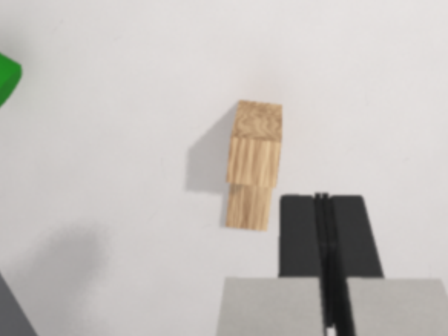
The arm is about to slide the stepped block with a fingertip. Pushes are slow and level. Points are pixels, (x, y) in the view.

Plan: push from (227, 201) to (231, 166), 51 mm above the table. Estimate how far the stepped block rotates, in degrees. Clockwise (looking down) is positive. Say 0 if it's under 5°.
9
